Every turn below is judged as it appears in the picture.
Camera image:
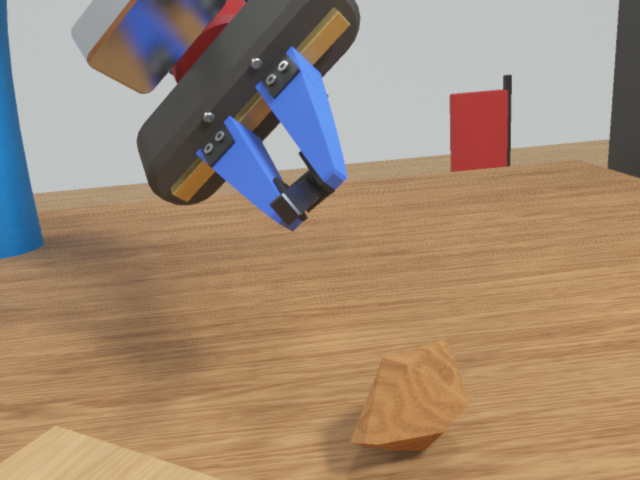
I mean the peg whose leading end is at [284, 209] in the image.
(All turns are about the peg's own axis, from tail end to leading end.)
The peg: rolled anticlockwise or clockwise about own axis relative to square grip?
clockwise
